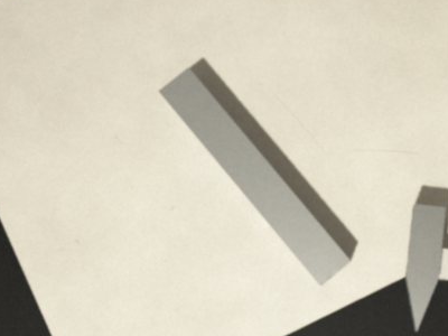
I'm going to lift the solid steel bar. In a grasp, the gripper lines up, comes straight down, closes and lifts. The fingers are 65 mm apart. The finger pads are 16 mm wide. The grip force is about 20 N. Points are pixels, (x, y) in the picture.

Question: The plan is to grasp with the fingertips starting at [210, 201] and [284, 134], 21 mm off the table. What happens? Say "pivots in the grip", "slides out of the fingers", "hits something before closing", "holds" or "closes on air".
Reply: closes on air
